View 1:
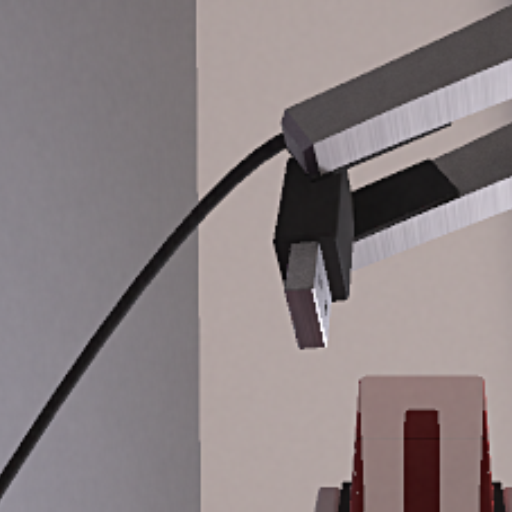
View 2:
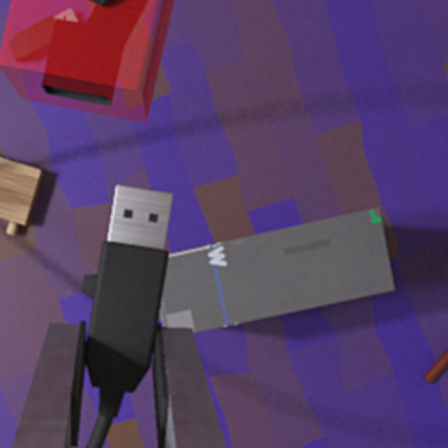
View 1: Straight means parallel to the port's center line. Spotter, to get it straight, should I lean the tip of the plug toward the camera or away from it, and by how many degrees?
Toward the camera, 4°

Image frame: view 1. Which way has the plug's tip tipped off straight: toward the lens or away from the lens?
Away from the lens, by 4°.

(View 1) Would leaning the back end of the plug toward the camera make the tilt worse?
Yes

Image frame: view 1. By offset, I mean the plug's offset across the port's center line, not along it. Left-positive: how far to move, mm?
-18.7 mm

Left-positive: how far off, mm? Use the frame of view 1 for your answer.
18.7 mm

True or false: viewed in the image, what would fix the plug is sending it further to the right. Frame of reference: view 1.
True

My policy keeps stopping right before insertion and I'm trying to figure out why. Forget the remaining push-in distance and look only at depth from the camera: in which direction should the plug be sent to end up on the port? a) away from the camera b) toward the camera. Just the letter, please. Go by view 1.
a

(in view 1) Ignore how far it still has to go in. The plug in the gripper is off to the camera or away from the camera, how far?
To the camera, 12.9 mm.
